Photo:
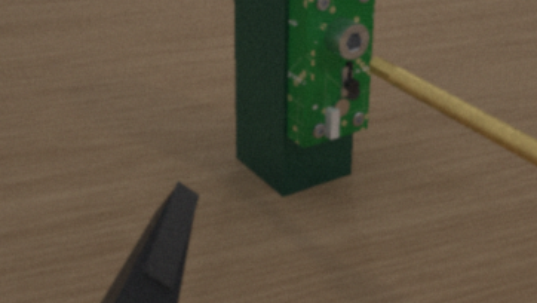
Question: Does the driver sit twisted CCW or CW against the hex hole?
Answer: It sits twisted 21° CW.
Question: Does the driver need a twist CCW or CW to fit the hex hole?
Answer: It needs a 21° twist CCW.
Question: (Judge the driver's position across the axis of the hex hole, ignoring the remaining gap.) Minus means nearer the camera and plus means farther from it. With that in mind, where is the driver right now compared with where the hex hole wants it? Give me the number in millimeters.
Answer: +2 mm
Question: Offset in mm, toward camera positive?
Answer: -2 mm
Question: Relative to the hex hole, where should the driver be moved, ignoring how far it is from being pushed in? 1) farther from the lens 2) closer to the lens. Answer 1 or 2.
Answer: 2
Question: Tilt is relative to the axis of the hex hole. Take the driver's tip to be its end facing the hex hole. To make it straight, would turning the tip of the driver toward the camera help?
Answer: No
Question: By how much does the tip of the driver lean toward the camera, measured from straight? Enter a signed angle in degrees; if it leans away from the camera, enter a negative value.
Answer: 2°
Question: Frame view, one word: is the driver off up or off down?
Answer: down
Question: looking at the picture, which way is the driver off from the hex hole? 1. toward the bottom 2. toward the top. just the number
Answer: 1
